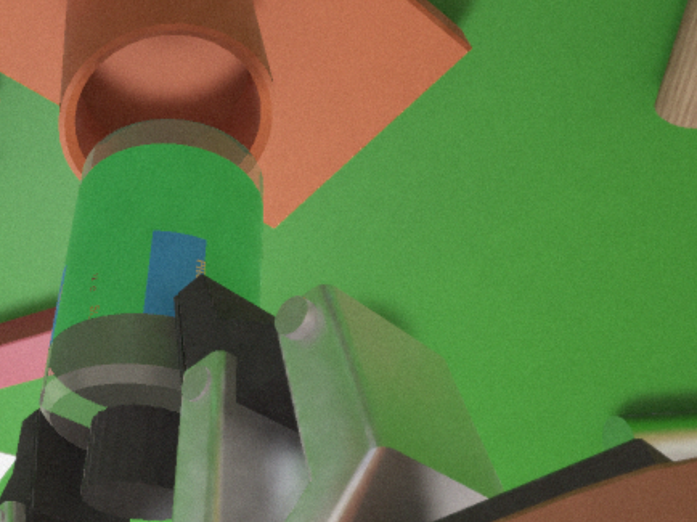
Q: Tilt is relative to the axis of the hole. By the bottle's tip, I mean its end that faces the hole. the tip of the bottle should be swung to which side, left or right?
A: left
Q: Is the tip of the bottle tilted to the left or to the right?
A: The tip is tilted to the right.
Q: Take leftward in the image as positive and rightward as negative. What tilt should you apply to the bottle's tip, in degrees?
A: 8°
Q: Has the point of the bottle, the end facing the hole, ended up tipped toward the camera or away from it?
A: Toward the camera
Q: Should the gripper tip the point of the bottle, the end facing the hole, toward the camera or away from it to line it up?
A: Away from it
